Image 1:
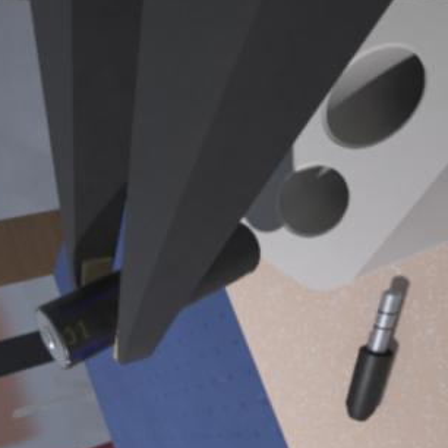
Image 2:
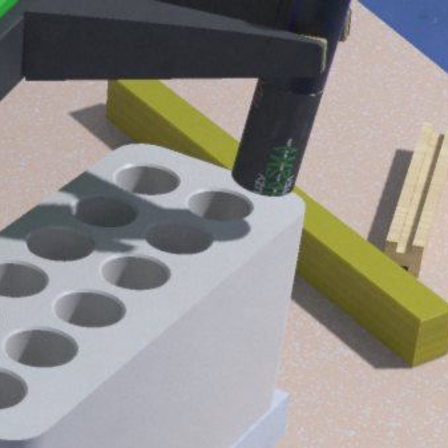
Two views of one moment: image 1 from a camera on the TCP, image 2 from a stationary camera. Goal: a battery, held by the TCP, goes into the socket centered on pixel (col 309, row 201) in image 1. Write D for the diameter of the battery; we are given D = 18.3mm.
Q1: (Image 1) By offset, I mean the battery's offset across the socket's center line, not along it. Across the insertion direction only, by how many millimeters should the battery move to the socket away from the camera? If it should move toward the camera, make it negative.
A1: -14.2 mm
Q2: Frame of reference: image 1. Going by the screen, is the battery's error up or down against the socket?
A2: The error is down on the screen.
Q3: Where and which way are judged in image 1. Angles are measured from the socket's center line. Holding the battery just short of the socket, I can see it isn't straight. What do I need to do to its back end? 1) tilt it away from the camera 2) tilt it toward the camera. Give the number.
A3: 2
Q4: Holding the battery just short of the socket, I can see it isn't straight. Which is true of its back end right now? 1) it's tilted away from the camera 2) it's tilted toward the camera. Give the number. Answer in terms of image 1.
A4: 1
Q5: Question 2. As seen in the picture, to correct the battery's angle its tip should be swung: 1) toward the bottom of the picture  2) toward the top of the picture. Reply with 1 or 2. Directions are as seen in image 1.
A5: 1
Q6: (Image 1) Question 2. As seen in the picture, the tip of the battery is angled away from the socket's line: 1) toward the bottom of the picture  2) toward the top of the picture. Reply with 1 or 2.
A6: 2
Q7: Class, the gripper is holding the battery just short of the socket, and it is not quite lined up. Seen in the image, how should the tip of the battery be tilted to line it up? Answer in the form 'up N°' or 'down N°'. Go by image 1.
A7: down 7°
